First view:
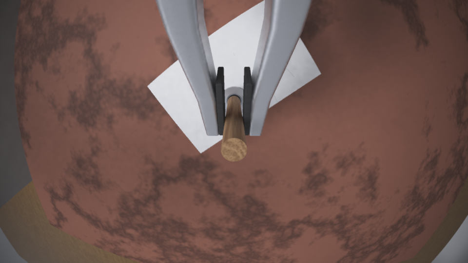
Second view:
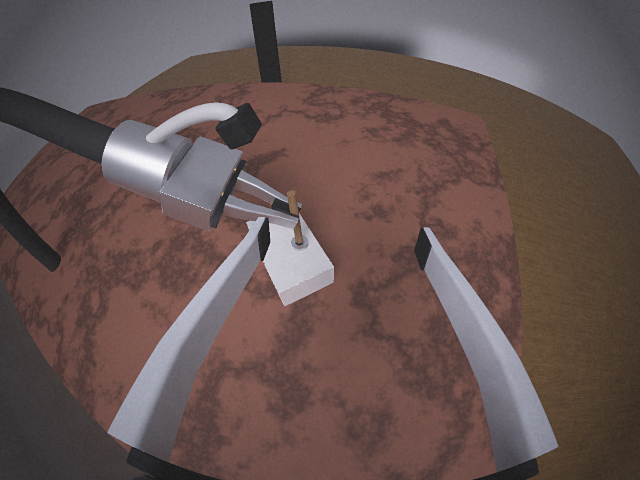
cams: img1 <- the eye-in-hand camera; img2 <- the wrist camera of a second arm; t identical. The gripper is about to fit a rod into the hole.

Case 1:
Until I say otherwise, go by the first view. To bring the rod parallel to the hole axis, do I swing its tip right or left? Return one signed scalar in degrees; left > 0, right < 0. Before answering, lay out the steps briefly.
Tip at (234, 102)
50 mm back along its center line: (234, 125)
If it were straight, that would be at (233, 125)
The difference has a component of 0.1 px right
At about 2.3 px/mm, that's 0.1 / 2.3 = 0.0 mm
Its back end leans asin(0.0 / 50) = 0° that way
Answer: 0
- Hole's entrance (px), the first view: (234, 101)
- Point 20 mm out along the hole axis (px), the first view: (234, 108)
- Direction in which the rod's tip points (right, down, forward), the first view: [0.00, -0.35, 0.94]
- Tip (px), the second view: (299, 240)
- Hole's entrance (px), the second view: (299, 241)
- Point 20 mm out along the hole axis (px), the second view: (297, 231)
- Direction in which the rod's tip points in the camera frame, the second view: [0.04, 0.58, 0.82]
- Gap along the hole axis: 3.1 mm
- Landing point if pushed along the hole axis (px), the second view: (299, 241)
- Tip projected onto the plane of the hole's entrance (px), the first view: (234, 101)
